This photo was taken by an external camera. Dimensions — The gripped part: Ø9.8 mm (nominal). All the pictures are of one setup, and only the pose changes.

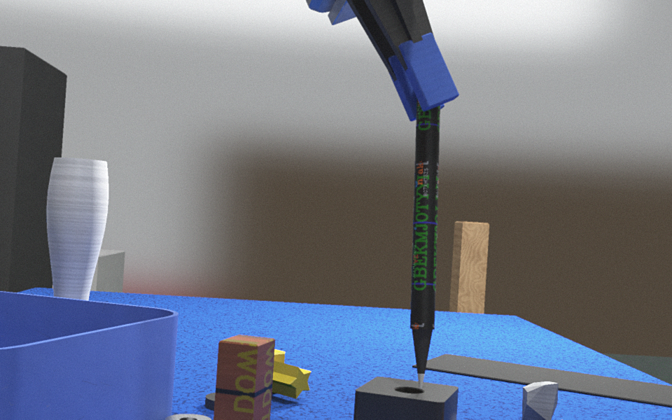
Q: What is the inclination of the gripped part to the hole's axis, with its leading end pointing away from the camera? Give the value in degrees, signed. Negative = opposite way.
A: -8
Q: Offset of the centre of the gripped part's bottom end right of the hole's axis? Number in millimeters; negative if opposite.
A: 4.4
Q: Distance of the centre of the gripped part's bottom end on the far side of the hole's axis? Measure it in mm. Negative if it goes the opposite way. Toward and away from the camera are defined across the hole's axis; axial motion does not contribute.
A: 1.7
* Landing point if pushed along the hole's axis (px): [420, 390]
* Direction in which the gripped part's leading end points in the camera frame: [-0.04, 0.99, -0.15]

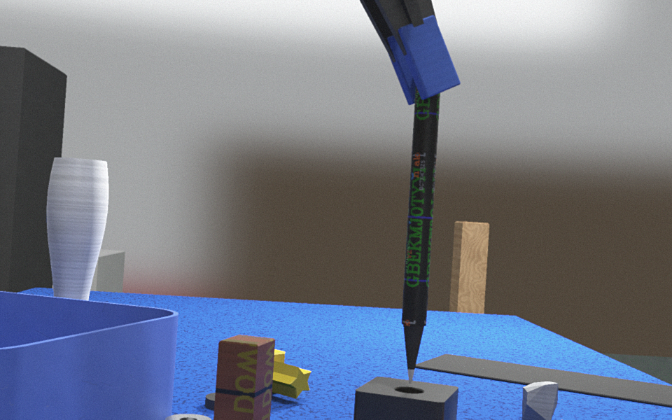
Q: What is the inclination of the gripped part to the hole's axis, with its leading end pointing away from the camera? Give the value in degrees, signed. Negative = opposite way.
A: 0
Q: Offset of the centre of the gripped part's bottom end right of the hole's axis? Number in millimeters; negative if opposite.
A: 0.2
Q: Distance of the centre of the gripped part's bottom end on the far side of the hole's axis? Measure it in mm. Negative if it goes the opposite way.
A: 0.2
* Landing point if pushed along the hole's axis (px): [409, 390]
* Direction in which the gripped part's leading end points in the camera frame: [-0.06, 1.00, -0.01]

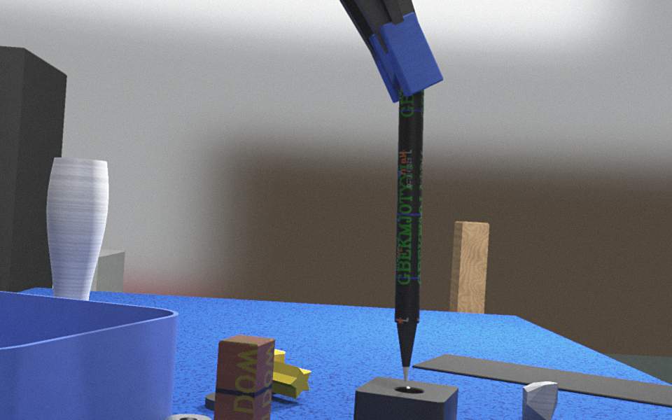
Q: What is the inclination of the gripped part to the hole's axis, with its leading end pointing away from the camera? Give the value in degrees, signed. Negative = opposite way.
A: 0
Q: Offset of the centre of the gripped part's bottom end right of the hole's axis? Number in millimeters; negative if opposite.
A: -1.6
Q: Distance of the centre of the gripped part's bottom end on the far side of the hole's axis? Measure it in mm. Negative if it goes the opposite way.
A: -0.4
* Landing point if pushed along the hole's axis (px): [405, 390]
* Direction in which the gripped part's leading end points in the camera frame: [-0.02, 1.00, -0.01]

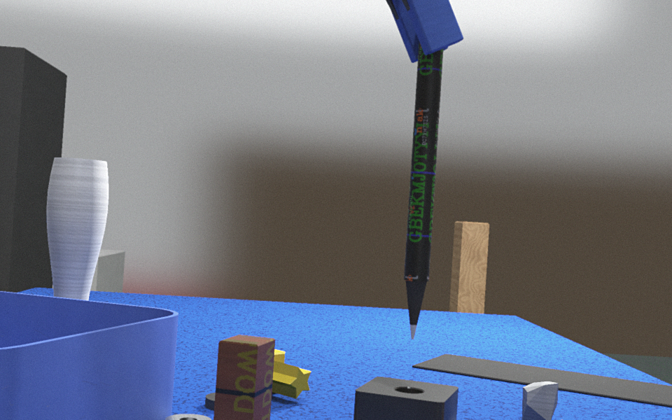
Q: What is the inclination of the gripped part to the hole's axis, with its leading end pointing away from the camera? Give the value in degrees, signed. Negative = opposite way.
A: 0
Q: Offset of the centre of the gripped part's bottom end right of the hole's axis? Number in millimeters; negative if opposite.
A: 0.0
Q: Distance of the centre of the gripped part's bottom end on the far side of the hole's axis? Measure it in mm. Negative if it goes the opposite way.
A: 0.0
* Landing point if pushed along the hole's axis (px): [409, 390]
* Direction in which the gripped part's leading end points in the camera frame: [-0.06, 1.00, -0.01]

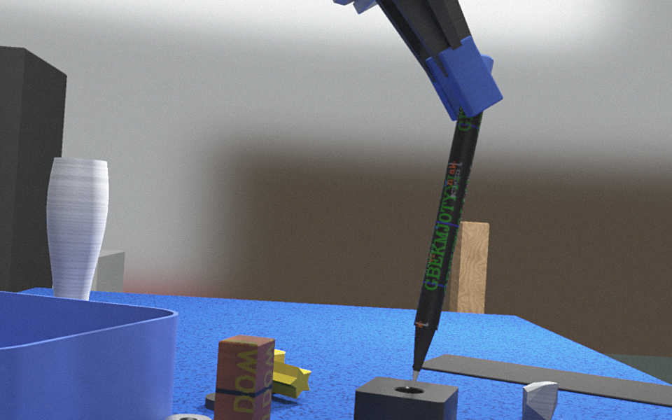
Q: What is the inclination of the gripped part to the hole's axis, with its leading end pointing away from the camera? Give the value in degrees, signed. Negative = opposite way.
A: -5
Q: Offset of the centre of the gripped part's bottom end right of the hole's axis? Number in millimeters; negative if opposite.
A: 1.5
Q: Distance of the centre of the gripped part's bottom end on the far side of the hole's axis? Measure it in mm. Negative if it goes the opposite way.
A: 3.5
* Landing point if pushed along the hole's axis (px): [413, 388]
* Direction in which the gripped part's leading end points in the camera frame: [-0.22, 0.97, -0.07]

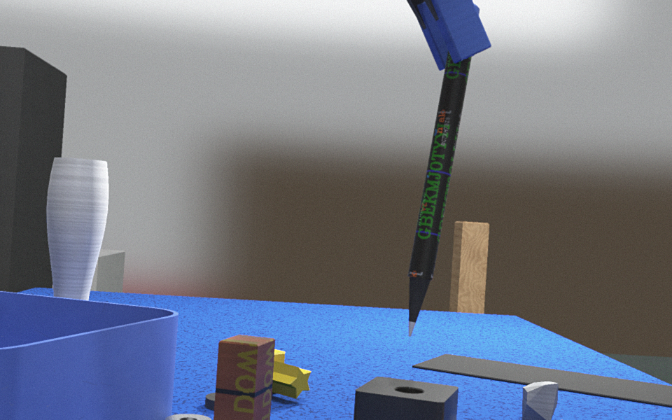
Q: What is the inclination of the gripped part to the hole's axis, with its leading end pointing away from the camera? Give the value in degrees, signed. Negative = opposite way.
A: -6
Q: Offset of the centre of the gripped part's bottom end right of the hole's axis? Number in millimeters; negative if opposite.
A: -1.2
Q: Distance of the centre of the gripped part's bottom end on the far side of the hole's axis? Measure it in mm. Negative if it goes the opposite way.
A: -1.8
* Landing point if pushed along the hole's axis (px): [406, 390]
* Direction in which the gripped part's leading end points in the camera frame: [-0.19, 0.98, -0.10]

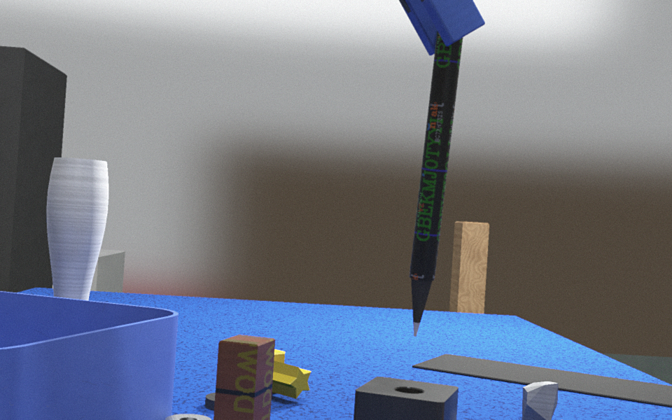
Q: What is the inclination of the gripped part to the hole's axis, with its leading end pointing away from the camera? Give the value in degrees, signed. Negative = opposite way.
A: 7
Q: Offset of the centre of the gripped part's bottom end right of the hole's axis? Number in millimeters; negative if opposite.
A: 0.9
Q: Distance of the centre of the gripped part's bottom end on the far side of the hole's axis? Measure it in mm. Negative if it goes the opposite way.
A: -2.4
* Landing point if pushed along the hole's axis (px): [411, 391]
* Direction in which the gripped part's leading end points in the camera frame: [-0.10, 0.99, 0.12]

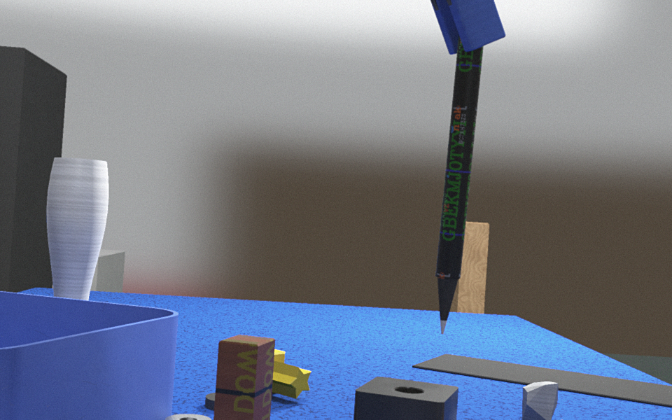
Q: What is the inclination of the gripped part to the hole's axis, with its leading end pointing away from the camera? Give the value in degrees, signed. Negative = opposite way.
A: 7
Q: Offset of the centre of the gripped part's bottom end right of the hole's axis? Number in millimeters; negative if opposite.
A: 11.6
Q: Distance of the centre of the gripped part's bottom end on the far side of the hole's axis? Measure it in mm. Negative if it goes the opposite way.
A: 6.9
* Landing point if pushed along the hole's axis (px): [438, 389]
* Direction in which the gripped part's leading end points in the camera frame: [-0.08, 0.99, 0.11]
